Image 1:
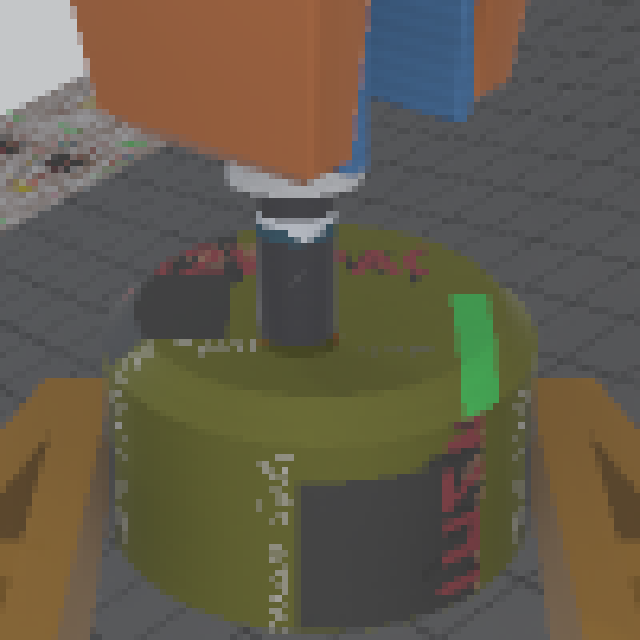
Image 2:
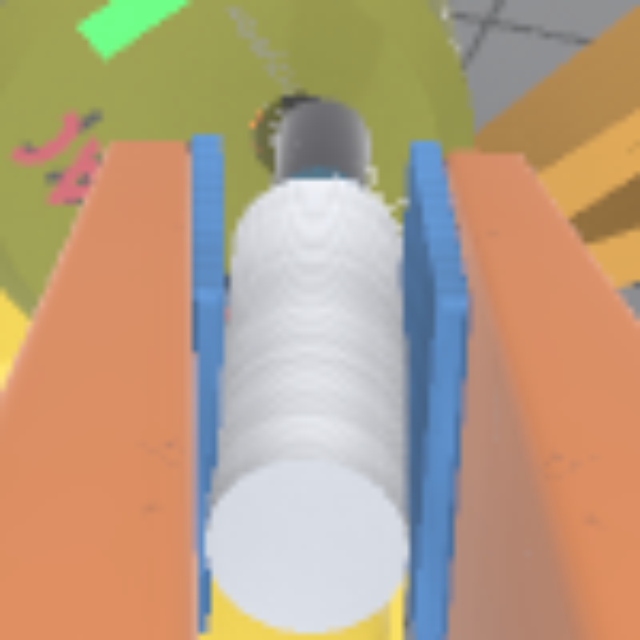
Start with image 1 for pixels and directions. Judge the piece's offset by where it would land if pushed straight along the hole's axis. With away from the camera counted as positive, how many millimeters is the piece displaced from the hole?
-1.3 mm

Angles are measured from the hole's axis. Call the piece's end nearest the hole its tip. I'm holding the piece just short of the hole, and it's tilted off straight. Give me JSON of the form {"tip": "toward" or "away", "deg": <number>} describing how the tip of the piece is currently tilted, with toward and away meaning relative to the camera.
{"tip": "toward", "deg": 6}

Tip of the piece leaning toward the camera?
Yes

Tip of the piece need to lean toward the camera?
No
